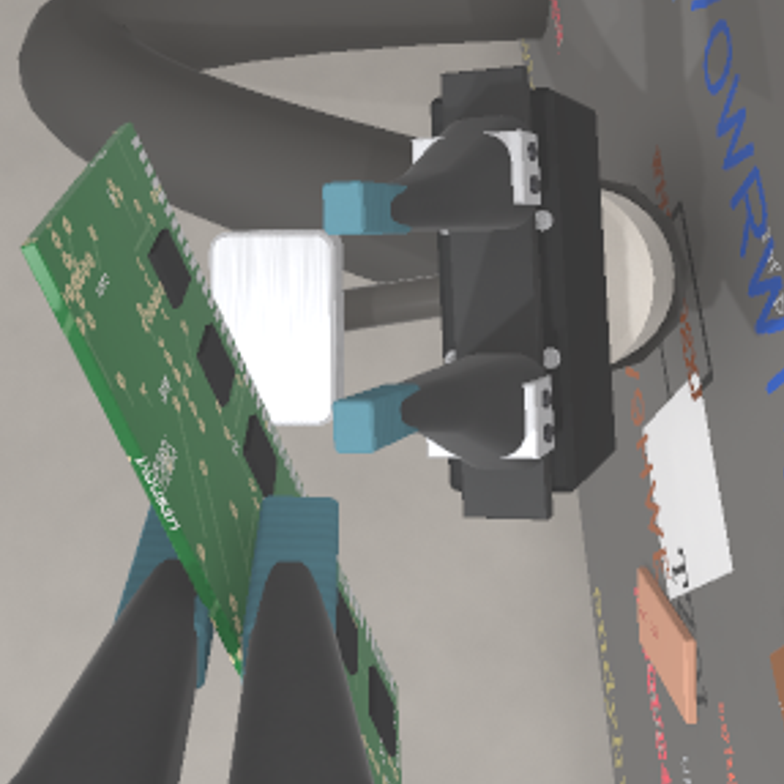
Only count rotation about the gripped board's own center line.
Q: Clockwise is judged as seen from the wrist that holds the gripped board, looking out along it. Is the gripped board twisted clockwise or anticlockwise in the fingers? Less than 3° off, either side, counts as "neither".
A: anticlockwise
